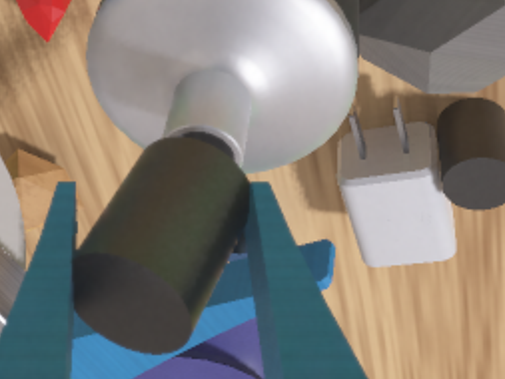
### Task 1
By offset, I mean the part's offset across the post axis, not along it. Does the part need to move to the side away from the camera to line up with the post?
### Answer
Yes
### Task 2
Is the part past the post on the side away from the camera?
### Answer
No
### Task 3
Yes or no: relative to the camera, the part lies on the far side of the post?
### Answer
No
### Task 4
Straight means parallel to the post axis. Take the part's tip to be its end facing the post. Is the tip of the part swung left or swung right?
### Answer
It's swung right.
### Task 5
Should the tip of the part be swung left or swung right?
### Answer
It should be swung left.
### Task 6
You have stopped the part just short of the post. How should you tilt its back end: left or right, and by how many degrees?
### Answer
Right, 13°
